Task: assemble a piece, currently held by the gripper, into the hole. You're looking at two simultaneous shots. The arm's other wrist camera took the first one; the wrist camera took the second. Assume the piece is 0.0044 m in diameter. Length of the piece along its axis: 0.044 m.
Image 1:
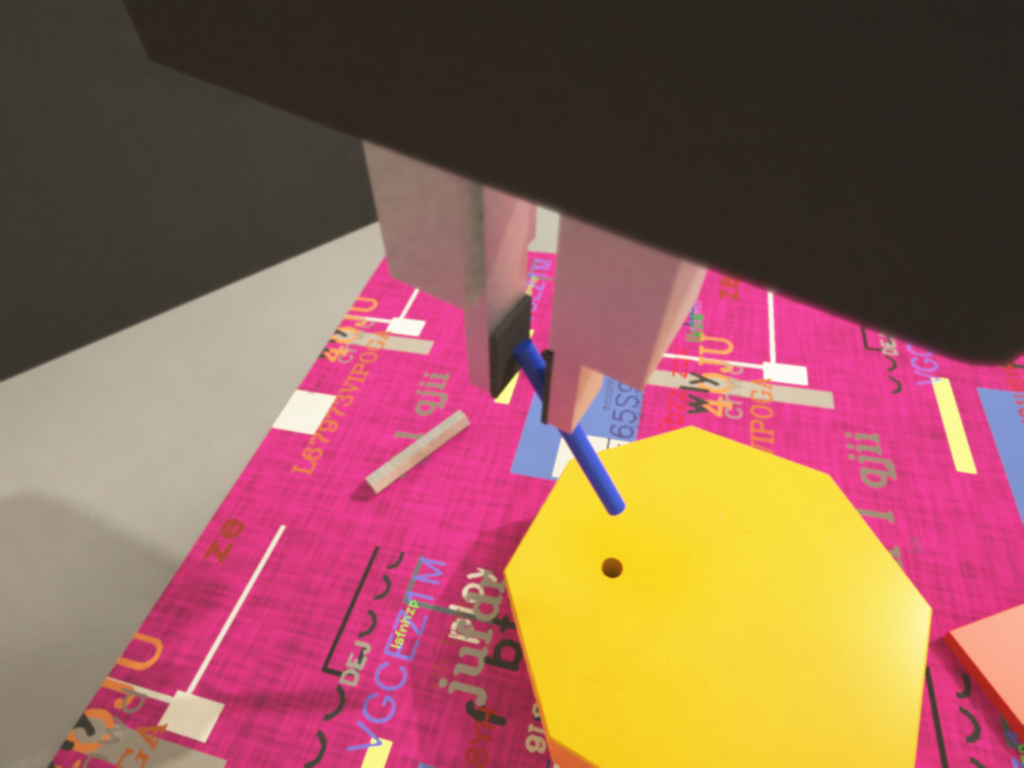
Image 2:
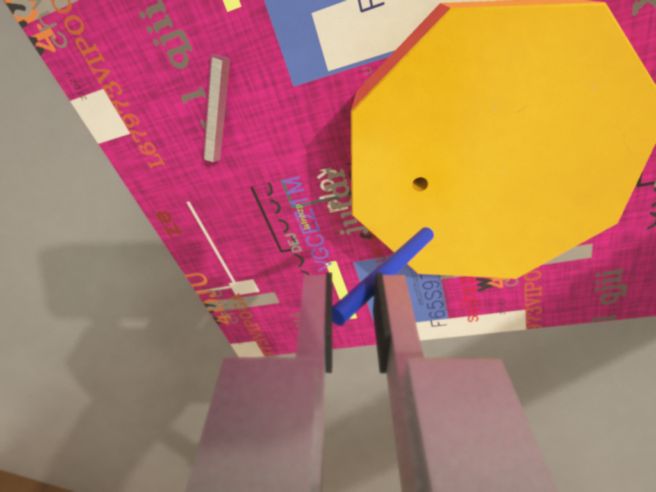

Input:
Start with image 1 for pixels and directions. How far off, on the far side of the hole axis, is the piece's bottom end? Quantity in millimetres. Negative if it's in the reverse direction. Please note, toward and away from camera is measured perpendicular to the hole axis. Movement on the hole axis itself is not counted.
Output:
-0.6
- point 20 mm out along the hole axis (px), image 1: x=615, y=530
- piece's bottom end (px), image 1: x=616, y=508
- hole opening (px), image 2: x=420, y=184
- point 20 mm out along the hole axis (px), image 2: x=424, y=212
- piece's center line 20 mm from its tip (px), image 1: x=576, y=440
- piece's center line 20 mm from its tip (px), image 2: x=392, y=265
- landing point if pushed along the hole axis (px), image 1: x=610, y=569
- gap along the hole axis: 31.1 mm
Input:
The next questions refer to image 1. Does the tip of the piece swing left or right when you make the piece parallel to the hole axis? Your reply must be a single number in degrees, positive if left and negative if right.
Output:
27
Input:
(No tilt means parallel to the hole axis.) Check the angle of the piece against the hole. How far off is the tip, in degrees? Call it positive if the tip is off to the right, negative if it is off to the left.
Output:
+27°
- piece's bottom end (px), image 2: x=426, y=234
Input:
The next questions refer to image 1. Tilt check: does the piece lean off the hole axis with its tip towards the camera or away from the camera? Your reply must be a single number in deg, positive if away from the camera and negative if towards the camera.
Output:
-14
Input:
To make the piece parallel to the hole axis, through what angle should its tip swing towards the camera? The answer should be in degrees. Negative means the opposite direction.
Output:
-14
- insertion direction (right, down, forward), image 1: [0.08, 0.67, 0.74]
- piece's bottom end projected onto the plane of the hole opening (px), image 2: x=419, y=186
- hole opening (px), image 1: x=612, y=567
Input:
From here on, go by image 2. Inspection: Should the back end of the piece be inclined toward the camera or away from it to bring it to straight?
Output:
The back end should be inclined 12° away from the camera.
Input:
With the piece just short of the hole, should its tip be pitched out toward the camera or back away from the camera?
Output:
Out toward the camera
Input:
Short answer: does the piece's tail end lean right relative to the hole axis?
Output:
no
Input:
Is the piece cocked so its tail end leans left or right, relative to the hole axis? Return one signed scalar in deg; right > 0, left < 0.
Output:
-29
